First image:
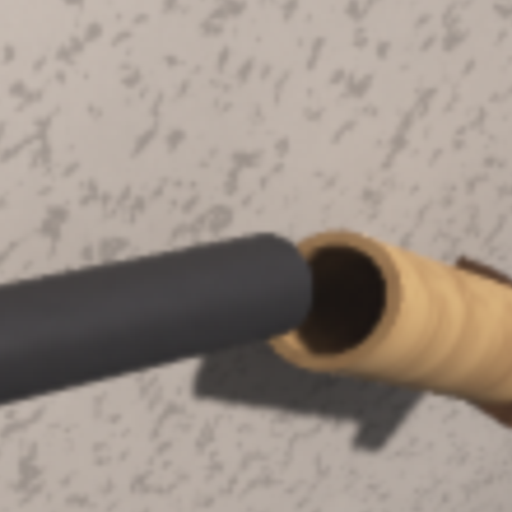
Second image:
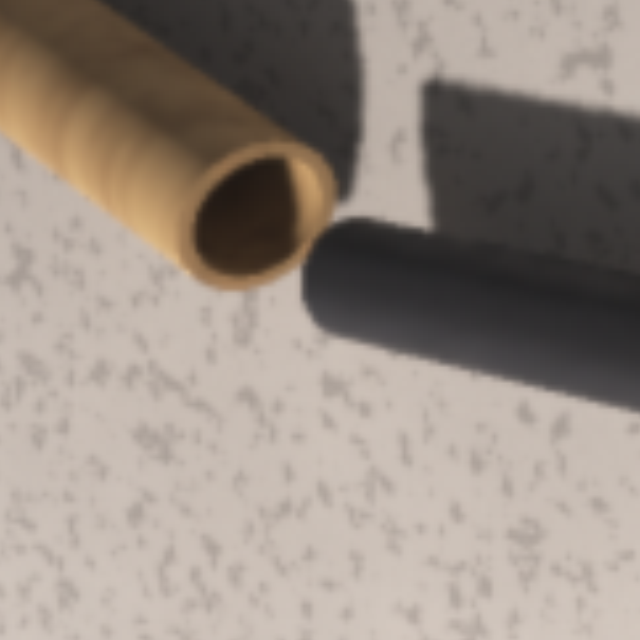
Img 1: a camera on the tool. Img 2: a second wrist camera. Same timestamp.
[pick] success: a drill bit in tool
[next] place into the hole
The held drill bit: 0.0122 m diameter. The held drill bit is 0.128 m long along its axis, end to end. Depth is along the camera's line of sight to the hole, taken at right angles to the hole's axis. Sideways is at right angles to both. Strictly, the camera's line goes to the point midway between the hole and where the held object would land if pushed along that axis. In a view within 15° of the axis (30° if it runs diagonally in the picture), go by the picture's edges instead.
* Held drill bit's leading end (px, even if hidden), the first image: [273, 283]
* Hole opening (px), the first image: [327, 300]
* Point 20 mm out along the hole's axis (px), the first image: [240, 276]
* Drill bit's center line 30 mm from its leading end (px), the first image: [74, 328]
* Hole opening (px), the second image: [259, 217]
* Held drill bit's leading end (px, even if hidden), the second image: [347, 276]
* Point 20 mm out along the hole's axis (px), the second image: [398, 318]
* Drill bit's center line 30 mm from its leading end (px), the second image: [585, 331]
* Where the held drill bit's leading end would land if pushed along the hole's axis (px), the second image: [265, 216]
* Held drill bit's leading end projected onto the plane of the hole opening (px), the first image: [323, 297]

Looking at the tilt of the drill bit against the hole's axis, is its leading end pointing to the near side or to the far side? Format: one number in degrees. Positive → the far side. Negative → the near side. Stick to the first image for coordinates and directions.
-6.7

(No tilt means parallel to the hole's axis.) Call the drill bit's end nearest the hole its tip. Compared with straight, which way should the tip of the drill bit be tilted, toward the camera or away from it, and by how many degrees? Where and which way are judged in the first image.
Away from the camera, 6.7°

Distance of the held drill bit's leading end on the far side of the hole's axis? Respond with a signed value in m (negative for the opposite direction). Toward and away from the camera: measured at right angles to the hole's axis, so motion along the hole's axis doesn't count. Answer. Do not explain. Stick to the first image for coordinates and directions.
0.0006

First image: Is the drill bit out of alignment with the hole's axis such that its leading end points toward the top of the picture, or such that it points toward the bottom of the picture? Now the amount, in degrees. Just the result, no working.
Up, 19.2°
